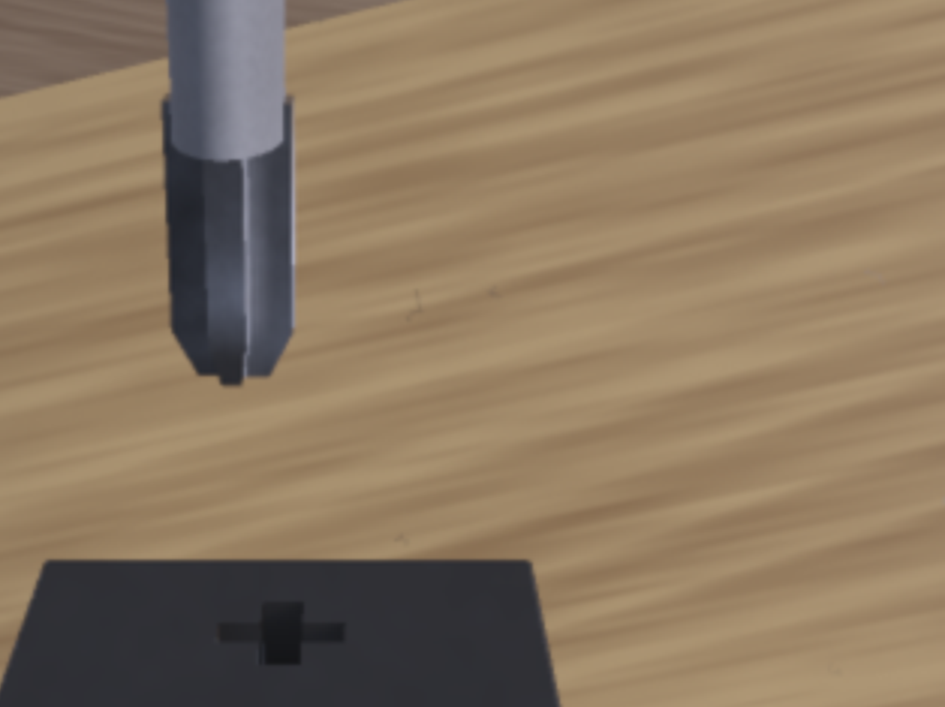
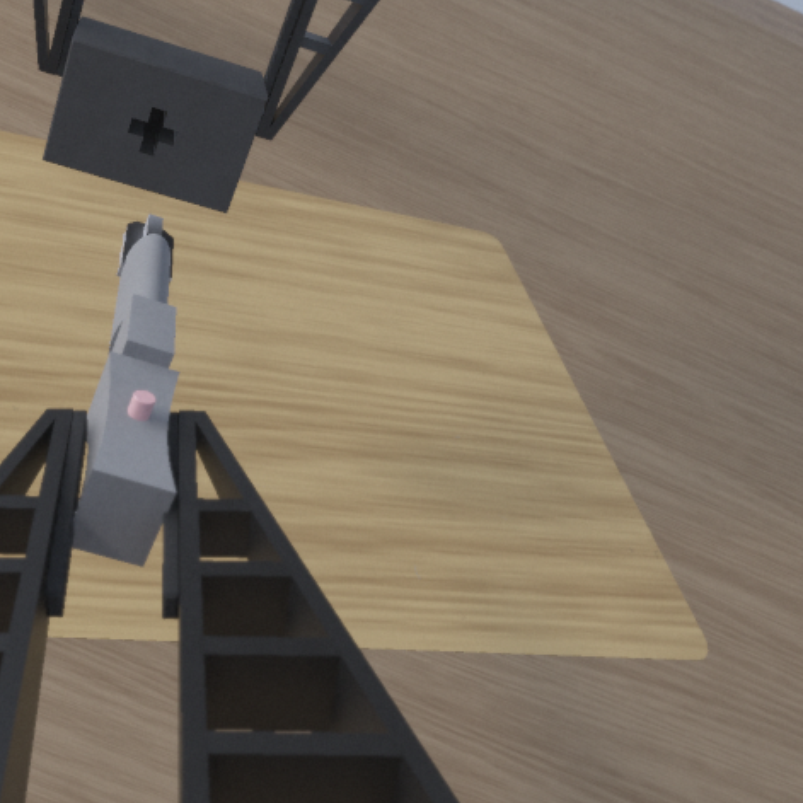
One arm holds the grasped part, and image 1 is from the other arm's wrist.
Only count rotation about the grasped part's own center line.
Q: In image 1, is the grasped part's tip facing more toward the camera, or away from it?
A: away

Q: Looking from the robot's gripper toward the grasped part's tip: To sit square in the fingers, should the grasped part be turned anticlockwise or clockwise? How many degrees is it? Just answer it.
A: anticlockwise, 18 degrees

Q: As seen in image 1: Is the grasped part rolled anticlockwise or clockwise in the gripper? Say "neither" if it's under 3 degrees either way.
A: clockwise
